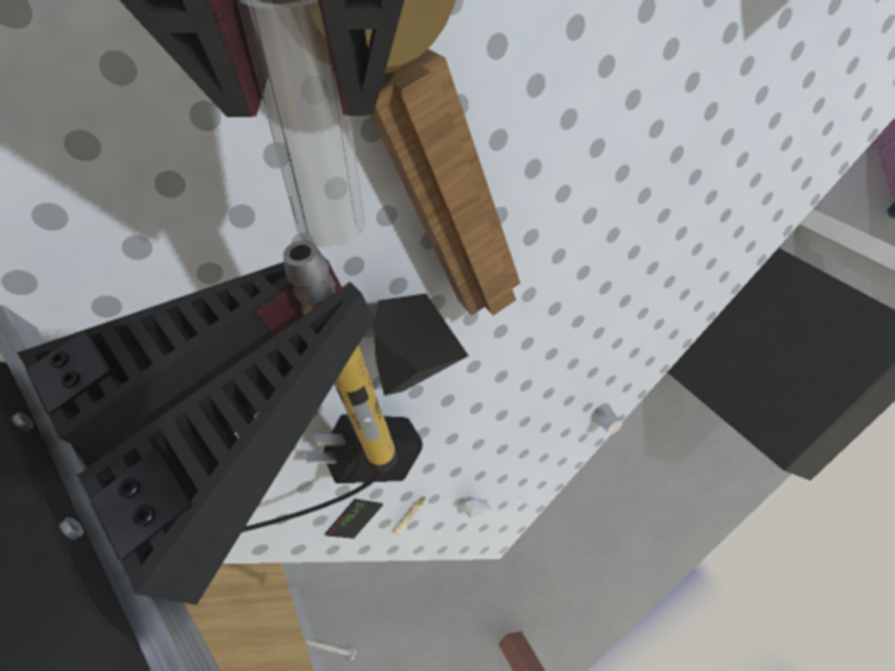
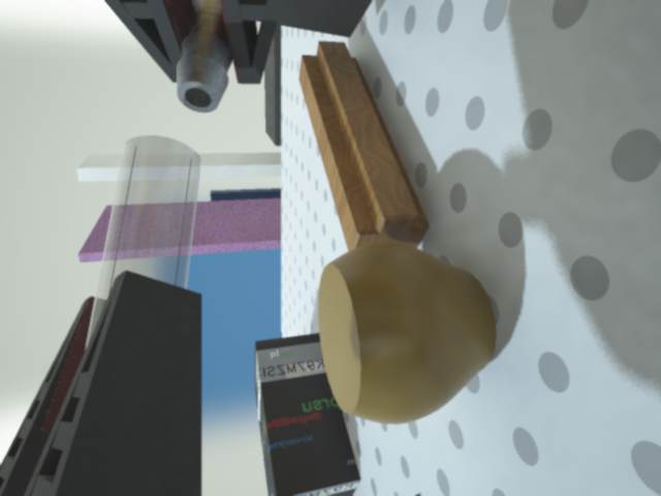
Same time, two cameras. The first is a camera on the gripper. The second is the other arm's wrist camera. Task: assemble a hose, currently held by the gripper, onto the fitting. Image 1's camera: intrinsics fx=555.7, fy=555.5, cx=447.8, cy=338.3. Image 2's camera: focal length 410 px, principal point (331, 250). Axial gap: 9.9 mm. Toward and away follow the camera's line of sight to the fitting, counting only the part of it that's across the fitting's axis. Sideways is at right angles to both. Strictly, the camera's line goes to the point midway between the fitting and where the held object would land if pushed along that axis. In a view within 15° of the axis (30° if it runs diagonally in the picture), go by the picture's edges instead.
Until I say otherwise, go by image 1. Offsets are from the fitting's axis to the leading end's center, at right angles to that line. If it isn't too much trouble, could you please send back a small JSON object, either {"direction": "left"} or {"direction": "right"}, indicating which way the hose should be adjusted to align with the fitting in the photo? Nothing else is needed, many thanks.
{"direction": "left"}

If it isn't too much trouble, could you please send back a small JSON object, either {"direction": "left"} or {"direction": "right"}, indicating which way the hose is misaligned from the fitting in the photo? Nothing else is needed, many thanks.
{"direction": "right"}

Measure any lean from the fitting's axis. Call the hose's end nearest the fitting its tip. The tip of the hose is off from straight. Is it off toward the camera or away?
toward

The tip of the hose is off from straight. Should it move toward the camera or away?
away

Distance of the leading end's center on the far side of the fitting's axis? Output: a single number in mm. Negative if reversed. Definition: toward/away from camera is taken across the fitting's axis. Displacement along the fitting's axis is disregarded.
-5.1

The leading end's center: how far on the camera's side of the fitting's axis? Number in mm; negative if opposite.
5.1

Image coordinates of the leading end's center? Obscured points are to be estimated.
(331, 225)

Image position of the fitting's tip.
(300, 252)

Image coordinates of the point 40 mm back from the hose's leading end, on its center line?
(294, 43)

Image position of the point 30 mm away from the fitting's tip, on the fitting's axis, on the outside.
(258, 150)

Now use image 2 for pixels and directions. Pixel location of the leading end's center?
(163, 155)

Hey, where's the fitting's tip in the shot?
(198, 98)

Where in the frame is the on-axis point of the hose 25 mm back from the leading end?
(146, 266)

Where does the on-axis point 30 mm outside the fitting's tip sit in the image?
(171, 222)

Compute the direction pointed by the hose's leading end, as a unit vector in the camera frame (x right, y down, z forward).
[0.00, -0.94, 0.33]

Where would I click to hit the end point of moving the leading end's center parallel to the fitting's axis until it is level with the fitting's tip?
(172, 120)

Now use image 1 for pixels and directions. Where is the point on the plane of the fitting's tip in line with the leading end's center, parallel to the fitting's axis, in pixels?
(340, 255)

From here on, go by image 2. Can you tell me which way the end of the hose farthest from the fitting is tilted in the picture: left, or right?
Right

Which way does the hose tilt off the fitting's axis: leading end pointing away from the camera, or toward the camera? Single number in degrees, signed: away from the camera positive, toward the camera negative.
-5

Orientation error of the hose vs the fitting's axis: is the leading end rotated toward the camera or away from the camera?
toward
